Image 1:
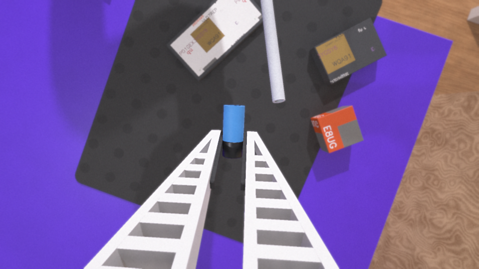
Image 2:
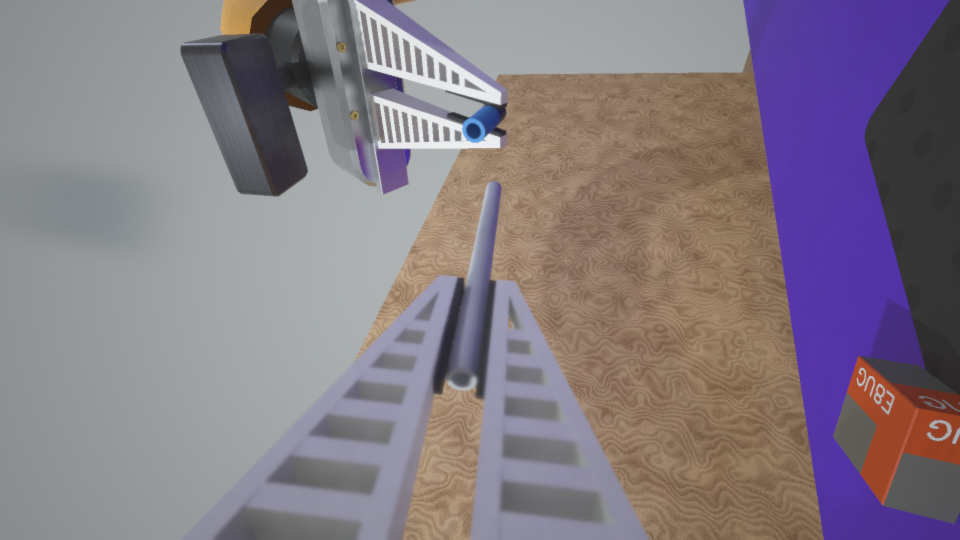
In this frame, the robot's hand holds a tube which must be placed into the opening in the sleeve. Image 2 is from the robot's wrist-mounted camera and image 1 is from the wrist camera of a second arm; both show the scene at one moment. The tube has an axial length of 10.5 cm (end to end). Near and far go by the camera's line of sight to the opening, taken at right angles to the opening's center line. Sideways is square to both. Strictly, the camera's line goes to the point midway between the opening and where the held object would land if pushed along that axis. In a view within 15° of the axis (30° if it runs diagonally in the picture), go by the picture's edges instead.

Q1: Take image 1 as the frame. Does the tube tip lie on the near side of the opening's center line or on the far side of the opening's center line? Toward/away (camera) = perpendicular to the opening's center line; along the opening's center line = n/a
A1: far side

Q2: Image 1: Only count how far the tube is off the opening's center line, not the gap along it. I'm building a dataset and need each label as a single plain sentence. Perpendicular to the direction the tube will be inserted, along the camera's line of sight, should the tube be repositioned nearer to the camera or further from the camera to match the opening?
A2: It should be repositioned nearer to the camera.

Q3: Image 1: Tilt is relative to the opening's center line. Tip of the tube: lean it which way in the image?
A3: Left

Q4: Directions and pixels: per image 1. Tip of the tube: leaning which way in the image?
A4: Right

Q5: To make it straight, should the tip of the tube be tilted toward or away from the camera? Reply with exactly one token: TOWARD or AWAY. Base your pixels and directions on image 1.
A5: AWAY
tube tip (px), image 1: (278, 101)
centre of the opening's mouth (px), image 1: (234, 105)
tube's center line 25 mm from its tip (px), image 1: (273, 54)
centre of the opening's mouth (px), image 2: (473, 131)
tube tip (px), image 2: (493, 188)
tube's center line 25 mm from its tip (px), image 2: (489, 213)
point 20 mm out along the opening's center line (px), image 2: (450, 151)
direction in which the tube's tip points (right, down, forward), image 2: [0.10, -0.50, 0.86]
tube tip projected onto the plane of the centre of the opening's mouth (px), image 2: (496, 185)
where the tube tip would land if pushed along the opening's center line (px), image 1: (278, 106)

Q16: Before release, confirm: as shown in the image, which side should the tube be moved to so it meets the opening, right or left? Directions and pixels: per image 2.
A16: Left
